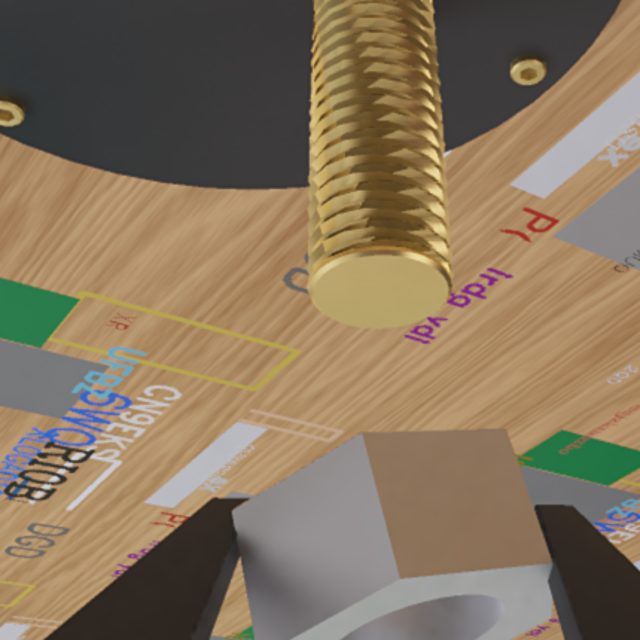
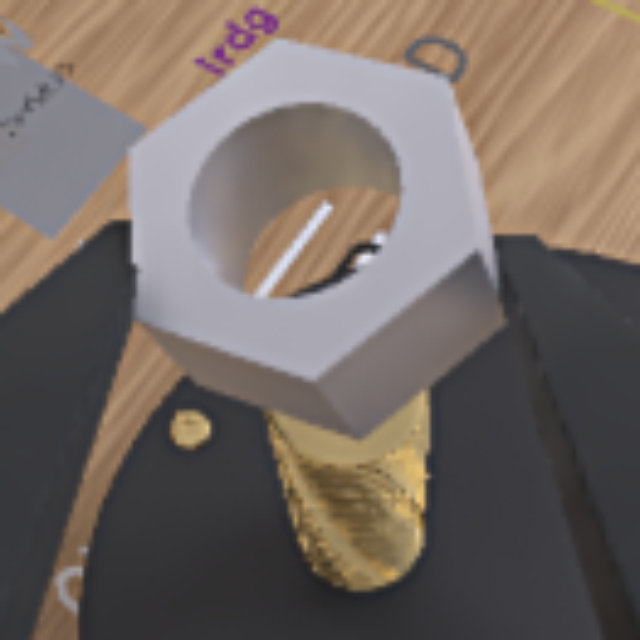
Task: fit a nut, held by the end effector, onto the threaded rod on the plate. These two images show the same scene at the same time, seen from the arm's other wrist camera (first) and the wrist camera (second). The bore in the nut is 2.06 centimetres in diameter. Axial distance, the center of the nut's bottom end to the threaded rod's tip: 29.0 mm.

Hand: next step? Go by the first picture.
Swing the nut's back end 12° left, pivoting on its leading end. Shift the nut 0.7 mm right and 0.7 mm to the near side. Then push it straight on.
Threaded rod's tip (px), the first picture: [381, 293]
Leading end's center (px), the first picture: [380, 499]
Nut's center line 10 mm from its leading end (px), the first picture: [401, 577]
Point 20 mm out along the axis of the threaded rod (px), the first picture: [385, 428]
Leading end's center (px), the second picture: [339, 274]
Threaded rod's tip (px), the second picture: [344, 390]
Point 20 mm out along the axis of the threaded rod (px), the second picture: [336, 318]
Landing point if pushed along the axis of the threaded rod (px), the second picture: [350, 385]
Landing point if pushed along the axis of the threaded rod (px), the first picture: [375, 296]
